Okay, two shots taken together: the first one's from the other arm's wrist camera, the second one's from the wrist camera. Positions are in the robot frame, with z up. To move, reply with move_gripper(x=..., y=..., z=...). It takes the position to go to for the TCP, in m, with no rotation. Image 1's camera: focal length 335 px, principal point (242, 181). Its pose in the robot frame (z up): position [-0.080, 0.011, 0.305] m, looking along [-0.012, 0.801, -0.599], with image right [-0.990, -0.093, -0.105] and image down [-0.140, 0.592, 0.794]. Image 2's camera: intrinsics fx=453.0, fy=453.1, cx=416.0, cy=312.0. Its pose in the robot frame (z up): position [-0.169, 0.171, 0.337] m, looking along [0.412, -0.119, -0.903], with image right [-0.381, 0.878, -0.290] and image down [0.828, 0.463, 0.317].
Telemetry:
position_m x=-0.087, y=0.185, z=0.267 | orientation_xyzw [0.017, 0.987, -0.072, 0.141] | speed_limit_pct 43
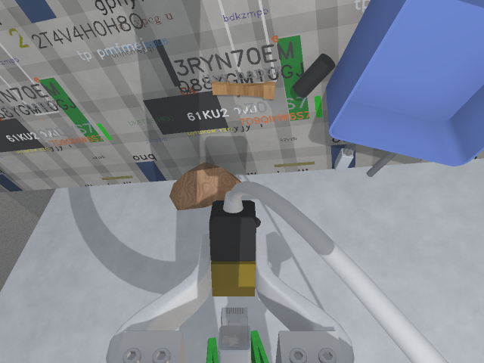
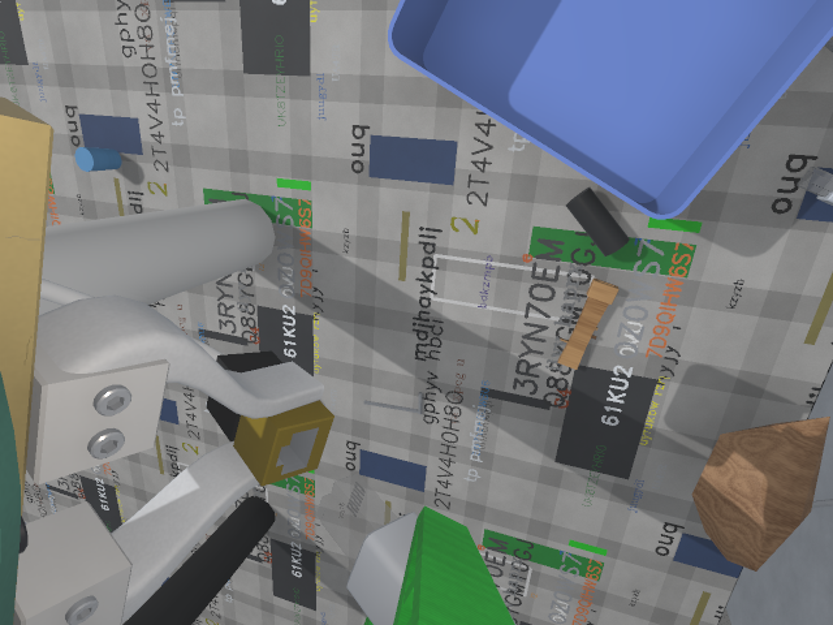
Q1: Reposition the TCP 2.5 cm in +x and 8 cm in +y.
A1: move_gripper(x=-0.062, y=0.265, z=0.267)
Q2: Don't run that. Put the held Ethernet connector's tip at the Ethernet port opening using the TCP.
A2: move_gripper(x=-0.085, y=0.171, z=0.259)
